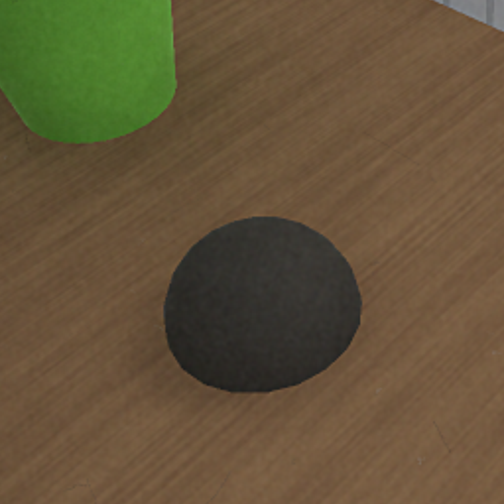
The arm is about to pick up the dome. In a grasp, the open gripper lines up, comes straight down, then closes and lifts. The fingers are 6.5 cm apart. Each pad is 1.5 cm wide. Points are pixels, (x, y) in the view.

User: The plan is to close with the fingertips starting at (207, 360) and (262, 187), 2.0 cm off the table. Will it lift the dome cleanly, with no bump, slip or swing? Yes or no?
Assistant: No
